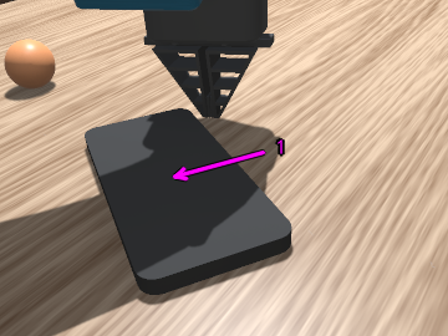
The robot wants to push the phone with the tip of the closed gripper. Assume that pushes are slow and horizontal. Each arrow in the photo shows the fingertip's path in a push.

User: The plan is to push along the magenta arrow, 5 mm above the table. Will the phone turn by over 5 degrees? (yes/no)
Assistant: no
